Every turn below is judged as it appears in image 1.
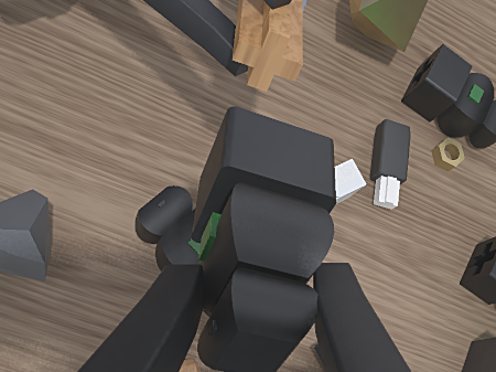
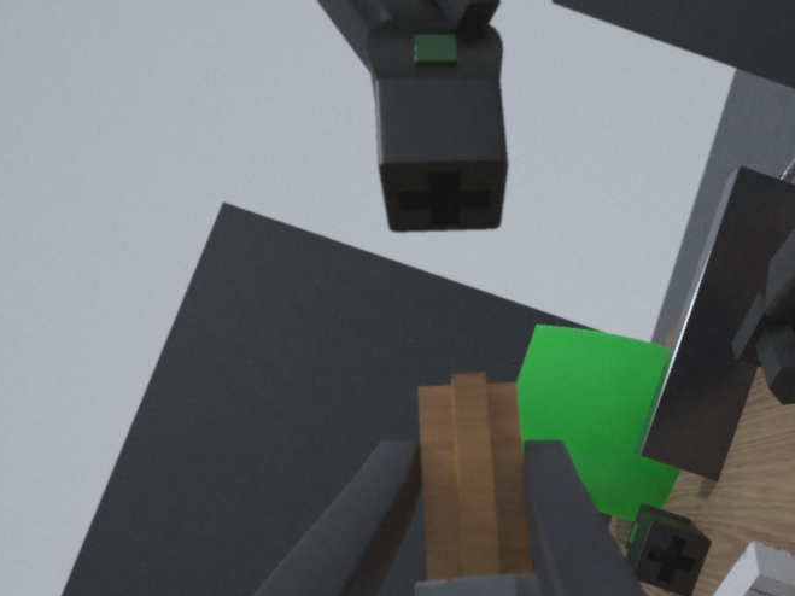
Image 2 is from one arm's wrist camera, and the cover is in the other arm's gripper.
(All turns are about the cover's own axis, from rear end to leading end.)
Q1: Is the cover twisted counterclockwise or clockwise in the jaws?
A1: Clockwise

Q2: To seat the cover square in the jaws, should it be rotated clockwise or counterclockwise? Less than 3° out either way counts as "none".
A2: Counterclockwise
